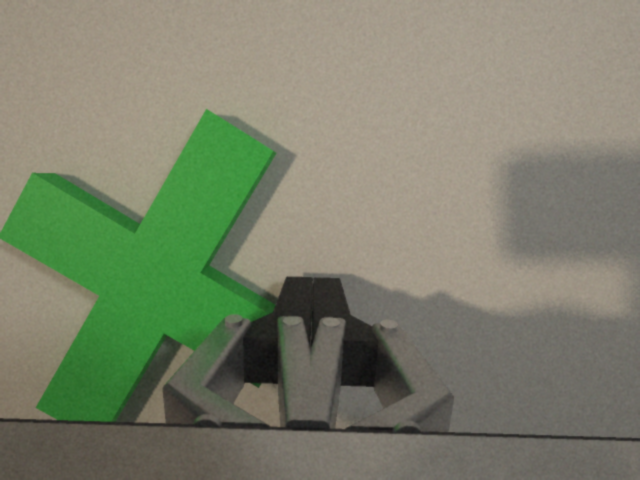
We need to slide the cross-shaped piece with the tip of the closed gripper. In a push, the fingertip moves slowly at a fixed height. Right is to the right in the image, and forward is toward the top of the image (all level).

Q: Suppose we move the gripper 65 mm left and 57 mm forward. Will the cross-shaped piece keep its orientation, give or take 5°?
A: No.

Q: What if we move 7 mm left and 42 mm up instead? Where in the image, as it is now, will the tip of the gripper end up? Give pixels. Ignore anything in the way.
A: [284, 339]
